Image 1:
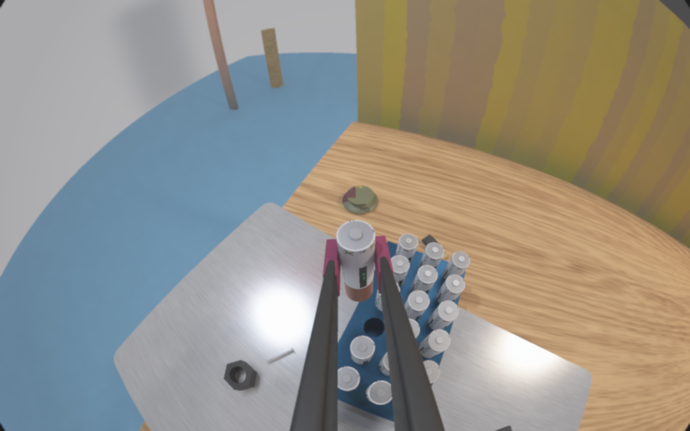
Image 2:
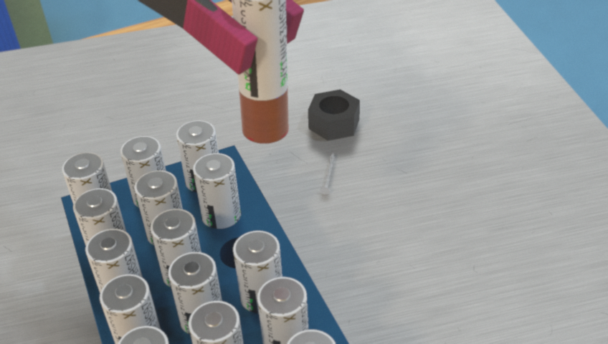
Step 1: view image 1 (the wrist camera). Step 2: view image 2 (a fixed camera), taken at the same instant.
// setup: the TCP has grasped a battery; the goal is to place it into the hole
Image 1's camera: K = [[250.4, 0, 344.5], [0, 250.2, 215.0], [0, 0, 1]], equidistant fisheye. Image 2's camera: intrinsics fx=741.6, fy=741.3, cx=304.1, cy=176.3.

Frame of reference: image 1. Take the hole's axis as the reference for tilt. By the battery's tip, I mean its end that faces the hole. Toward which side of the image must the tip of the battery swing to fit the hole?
Left
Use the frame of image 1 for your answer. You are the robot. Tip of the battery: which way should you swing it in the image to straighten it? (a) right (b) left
b
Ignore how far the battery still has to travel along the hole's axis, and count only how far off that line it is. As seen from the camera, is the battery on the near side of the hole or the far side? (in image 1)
far
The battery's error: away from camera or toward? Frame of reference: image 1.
Away from the camera.
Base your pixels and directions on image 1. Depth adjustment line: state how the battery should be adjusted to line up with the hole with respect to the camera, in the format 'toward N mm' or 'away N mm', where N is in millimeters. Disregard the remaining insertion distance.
toward 7.4 mm
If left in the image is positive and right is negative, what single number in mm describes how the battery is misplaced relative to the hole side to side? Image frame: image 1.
+17.3 mm
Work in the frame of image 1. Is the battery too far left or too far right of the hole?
left
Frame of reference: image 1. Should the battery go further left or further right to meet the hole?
right
